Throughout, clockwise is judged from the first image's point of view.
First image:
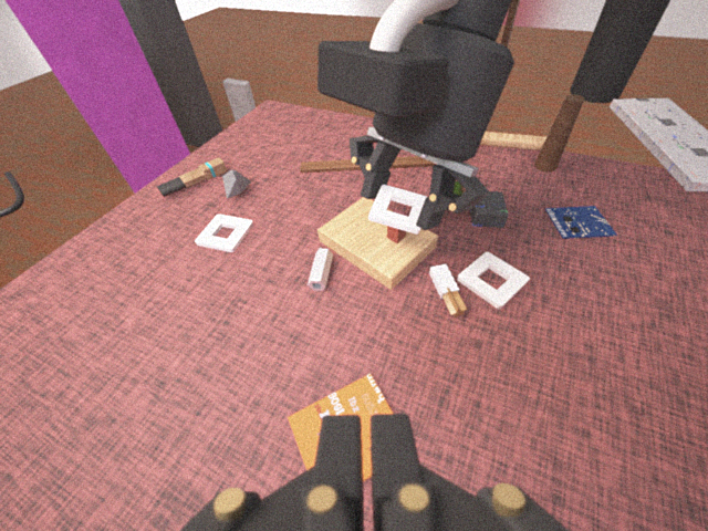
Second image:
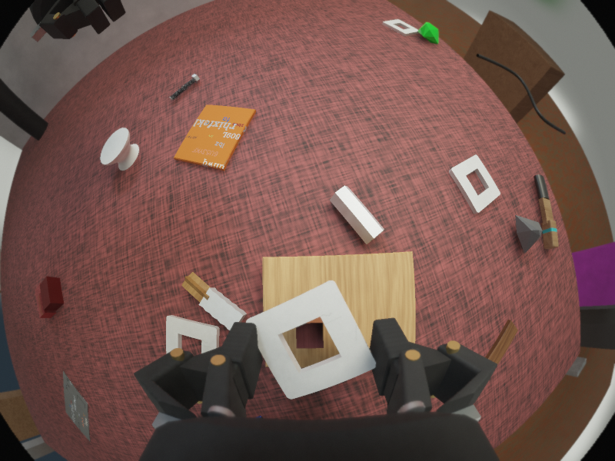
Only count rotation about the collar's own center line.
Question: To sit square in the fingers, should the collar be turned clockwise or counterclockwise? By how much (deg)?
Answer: Clockwise, 25°
